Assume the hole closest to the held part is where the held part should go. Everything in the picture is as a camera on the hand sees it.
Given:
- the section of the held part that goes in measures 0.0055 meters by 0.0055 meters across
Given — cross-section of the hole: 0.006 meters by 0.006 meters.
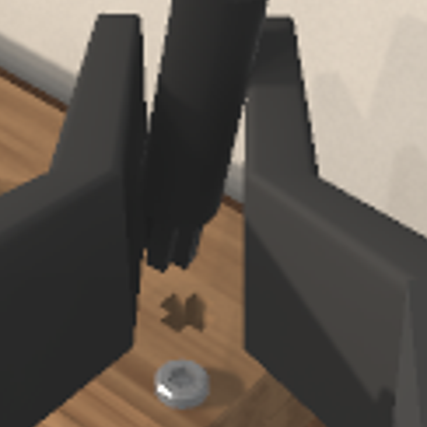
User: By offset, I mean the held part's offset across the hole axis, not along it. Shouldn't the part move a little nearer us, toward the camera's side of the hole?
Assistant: No
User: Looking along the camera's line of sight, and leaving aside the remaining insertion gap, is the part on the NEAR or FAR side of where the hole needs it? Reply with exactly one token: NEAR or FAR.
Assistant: NEAR
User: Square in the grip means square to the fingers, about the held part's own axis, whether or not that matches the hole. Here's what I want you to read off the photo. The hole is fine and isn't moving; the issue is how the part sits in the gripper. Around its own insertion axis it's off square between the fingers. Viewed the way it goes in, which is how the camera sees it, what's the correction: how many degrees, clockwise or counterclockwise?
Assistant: 25 degrees counterclockwise
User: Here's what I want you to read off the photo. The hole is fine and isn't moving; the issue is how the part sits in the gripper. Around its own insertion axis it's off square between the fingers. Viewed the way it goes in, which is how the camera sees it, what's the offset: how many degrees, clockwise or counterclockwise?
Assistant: 25 degrees clockwise
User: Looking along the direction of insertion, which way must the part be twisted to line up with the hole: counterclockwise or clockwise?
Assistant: clockwise
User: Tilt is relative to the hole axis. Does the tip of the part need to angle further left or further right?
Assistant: Further right
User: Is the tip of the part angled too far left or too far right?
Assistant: Too far left
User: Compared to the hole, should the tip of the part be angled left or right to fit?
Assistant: Right.
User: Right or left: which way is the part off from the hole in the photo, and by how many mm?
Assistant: Left, 2 mm
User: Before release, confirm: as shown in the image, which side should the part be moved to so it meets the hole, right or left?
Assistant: Right
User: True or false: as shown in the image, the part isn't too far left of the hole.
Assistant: False
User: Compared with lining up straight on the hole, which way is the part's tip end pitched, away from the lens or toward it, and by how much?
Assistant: Away from the lens, 5°
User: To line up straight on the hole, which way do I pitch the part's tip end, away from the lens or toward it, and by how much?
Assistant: Toward the lens, 5°
